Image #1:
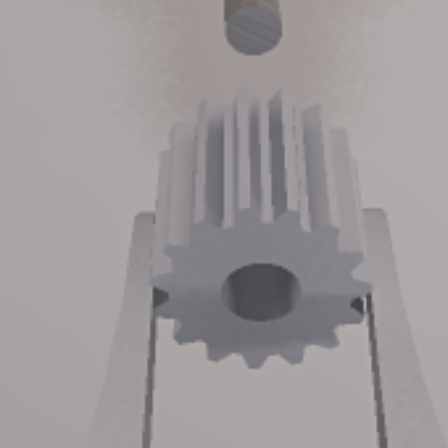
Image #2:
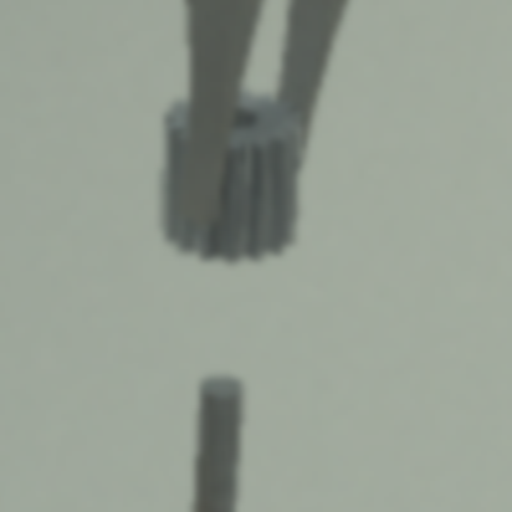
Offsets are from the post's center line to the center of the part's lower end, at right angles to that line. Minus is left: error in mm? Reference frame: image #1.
-1.0 mm
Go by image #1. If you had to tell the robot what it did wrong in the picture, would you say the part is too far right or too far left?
I'd say it's too far left.
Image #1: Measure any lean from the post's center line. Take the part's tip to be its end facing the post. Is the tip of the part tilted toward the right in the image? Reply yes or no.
yes
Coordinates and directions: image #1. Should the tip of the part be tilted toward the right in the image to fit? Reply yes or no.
no
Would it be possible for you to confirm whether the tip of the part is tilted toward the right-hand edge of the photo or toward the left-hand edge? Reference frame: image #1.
It is tilted toward the right-hand edge.
